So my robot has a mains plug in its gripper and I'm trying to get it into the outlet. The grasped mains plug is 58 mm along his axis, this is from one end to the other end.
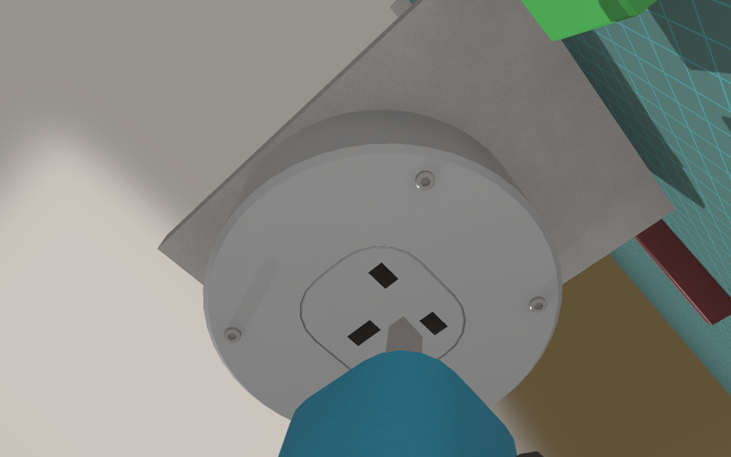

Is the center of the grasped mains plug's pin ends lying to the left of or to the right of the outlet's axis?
Right
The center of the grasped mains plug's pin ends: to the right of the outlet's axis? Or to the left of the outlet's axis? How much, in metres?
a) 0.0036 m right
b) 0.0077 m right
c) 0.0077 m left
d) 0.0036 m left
a
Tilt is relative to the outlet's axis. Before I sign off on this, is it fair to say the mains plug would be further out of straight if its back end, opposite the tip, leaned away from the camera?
No
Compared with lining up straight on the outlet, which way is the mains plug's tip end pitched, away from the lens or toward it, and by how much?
Away from the lens, 6°
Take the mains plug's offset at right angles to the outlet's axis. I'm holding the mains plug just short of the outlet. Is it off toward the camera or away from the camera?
It's off toward the camera.
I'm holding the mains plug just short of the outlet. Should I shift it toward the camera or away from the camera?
I should shift it away from the camera.
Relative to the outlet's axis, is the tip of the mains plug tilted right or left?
Right
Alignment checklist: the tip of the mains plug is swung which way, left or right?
right
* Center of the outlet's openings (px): (383, 319)
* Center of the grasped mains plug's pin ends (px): (404, 385)
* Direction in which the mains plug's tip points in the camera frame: [0.12, -0.37, 0.92]
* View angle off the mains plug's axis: 39 degrees
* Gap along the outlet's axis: 0.0314 m
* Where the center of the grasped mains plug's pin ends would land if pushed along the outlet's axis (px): (394, 302)
